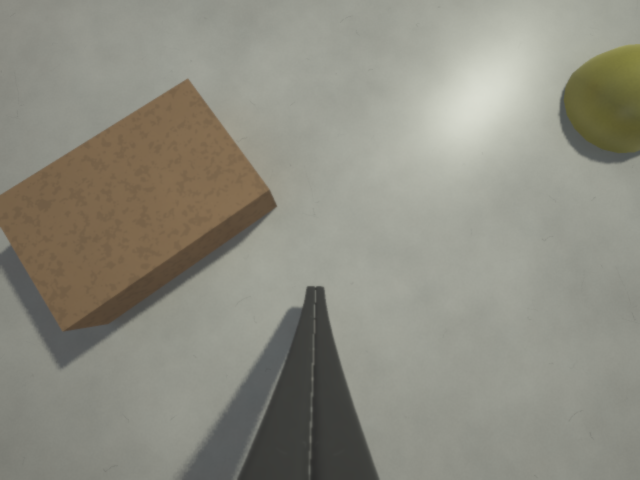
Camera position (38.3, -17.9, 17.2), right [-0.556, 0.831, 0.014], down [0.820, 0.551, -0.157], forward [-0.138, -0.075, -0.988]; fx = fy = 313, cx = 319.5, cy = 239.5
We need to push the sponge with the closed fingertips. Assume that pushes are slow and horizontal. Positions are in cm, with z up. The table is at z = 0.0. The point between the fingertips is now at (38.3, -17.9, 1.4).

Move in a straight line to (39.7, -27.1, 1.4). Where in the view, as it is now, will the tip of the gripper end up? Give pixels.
(152, 211)

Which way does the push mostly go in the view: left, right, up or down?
left

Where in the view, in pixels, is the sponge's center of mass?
(146, 205)

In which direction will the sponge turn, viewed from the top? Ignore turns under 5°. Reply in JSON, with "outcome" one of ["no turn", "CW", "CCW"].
{"outcome": "no turn"}

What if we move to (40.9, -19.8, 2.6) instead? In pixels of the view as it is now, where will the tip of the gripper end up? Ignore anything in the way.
(248, 315)

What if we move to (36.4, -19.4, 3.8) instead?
(311, 233)
